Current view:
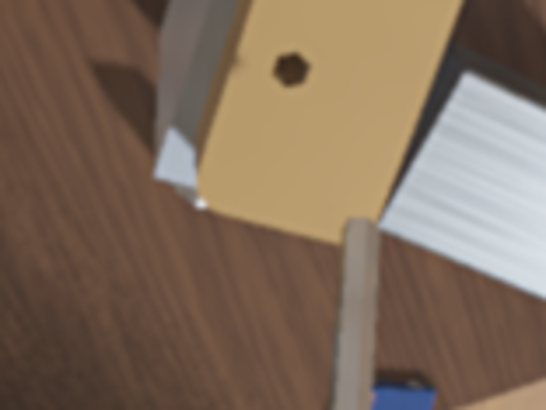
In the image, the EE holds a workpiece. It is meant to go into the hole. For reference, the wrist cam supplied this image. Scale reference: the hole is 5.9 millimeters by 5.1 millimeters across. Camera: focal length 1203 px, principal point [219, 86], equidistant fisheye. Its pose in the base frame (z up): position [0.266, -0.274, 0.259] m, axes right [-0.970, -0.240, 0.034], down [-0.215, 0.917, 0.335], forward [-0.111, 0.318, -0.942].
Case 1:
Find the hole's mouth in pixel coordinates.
[291, 70]
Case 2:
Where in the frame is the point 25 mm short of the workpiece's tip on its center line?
[351, 382]
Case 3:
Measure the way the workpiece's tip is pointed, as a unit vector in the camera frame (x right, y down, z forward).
[0.12, -0.72, 0.68]
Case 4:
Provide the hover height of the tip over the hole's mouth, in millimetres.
14 mm
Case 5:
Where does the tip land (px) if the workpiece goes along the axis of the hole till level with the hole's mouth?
[347, 185]
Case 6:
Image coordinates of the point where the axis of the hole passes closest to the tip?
[300, 103]
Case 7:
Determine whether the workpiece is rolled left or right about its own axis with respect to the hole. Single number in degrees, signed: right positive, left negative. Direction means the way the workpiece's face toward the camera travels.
-0.8
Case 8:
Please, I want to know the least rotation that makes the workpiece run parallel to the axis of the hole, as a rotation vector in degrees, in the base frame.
[28, -2, 0]
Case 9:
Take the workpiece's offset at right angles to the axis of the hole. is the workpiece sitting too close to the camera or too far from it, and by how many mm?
too far from the camera, 20 mm
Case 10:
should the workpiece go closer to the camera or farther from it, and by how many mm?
closer to the camera, 20 mm
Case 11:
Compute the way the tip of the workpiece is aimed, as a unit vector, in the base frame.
[-0.04, -0.47, -0.88]
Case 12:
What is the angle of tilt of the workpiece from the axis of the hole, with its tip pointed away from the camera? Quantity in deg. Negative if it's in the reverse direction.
-23.8
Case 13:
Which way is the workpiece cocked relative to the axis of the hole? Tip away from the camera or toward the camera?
toward
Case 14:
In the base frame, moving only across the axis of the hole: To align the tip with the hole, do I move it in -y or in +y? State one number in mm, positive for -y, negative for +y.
16
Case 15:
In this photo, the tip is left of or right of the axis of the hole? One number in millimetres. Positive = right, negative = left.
3
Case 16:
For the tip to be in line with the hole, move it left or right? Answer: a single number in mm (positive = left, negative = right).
3
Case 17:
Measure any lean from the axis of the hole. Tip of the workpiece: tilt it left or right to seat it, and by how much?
Left by 16.0°
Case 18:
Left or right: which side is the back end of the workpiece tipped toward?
Left
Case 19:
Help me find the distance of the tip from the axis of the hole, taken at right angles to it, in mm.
20 mm
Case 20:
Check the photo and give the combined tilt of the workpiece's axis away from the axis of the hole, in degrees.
28.4°
